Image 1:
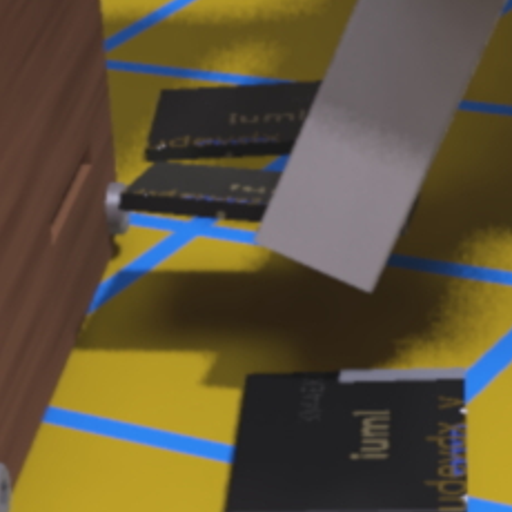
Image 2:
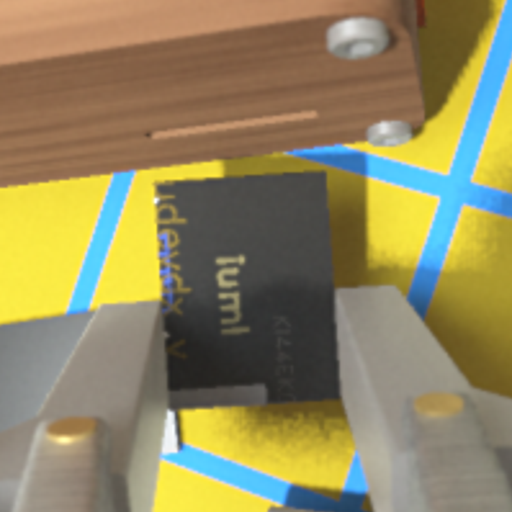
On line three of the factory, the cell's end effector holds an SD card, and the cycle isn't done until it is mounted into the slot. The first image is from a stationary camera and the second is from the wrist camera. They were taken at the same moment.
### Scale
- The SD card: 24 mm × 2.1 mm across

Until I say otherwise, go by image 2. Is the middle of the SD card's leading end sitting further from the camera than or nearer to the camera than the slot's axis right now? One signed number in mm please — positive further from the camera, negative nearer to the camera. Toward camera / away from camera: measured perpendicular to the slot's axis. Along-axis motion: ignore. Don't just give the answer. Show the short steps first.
Image 2: leading end at (239, 176), slot at (230, 125)
Image 1: leading end at (136, 184), slot at (71, 191)
Let g be the gap along the axis, d the offset away from image 2's camera, and s the offset to the right in image 2
s ≈ 0.9 mm
In image 2 it looks 7.1 mm out along the axis: 0.95 g + 0.3 d = 7.1
In image 1 it looks -0.7 mm across the axis (down is positive): 0.99 d - 0.15 s = -0.7
Solving: g = 7.7 mm, d = -0.6 mm
Final answer: -0.6
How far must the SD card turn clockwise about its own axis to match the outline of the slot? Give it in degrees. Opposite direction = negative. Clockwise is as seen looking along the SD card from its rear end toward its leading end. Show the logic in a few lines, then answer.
Across its leading end, its midline runs from (154, 182) to (325, 171)
Matched to the slot, that would run from (158, 184) to (324, 168)
So it's rolled about 13° clockwise
Final answer: -13
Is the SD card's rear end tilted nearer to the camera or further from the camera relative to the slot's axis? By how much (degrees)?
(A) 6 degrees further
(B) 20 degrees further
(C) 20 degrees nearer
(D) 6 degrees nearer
A
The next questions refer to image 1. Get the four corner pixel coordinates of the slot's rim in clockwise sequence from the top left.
(89, 141), (91, 164), (52, 245), (50, 221)
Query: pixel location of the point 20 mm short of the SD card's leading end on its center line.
(308, 199)
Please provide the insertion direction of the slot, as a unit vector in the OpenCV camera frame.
[-0.96, -0.01, 0.26]
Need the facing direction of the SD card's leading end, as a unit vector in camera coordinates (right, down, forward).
[-0.97, -0.11, 0.23]
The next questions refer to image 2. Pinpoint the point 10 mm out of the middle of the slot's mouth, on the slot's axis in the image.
(234, 194)
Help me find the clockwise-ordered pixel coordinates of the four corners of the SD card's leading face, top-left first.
(153, 181), (326, 170), (324, 172), (154, 183)
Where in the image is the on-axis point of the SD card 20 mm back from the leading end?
(249, 319)
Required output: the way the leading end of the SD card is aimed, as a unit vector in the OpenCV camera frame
[-0.07, -1.00, -0.01]
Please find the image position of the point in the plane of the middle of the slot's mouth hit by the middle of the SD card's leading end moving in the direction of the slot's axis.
(236, 123)
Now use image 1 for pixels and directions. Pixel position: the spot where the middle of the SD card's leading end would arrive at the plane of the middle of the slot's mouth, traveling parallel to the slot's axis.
(73, 186)
